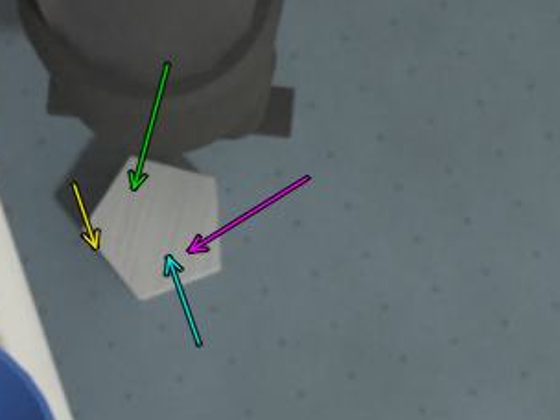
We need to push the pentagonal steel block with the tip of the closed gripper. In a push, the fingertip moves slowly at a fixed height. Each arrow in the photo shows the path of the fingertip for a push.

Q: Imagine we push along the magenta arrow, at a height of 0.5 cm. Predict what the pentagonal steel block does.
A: It slides, and turns clockwise by about 20° (seen from above).
